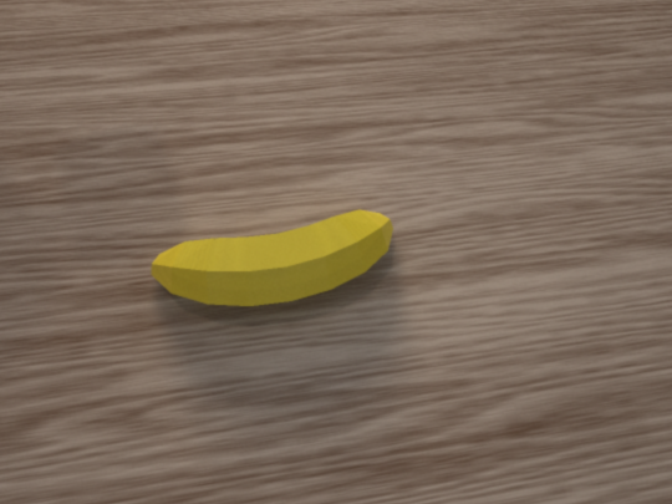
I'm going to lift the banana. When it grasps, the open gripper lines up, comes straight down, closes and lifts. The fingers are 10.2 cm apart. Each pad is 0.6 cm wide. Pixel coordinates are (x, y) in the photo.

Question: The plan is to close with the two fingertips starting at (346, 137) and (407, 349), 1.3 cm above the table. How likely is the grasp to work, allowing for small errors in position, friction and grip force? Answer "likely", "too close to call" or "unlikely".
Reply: unlikely
